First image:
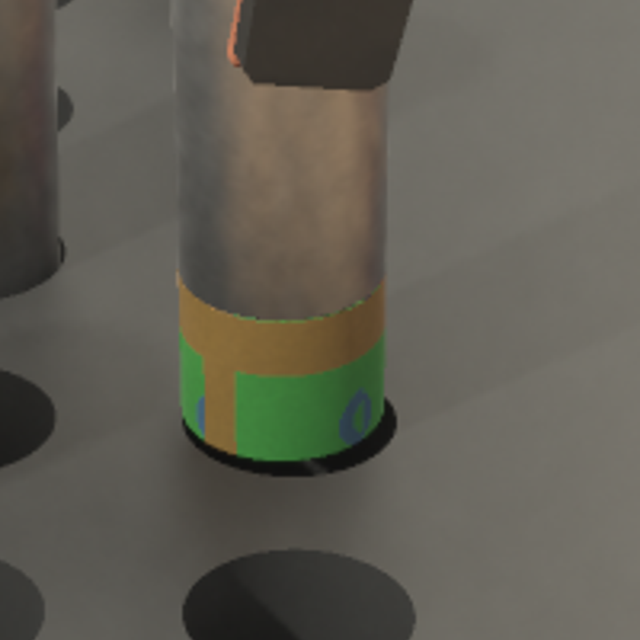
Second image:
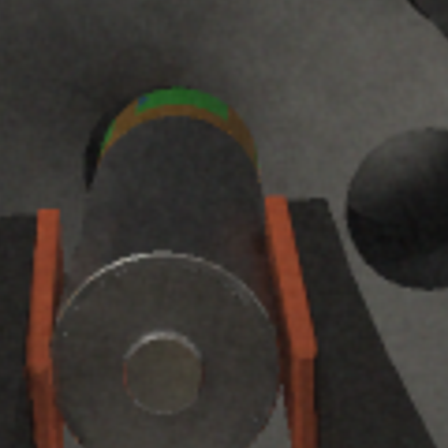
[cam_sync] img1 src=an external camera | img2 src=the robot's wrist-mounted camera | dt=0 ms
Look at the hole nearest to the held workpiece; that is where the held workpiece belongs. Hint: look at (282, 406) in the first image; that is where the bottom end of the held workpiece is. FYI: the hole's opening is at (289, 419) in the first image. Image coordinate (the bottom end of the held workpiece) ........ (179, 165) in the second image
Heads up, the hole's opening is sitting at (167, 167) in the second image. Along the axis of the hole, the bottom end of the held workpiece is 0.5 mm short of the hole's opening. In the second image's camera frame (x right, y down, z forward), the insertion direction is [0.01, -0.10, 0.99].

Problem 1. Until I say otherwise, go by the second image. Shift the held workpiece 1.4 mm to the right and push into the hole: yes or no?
No. That move goes the wrong way. Tilt the held workpiece's back end 2.0 degrees to the right, pivoting on its tip. Shift the held workpiece 1.4 mm to the left. Then push it straight in.
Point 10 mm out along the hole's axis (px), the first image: (291, 323)
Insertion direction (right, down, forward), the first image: [0.02, 0.84, 0.55]
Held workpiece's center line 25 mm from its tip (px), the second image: (174, 225)
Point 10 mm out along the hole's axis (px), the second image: (168, 192)
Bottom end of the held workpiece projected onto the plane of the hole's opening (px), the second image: (178, 164)
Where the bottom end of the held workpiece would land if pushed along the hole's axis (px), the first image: (282, 411)
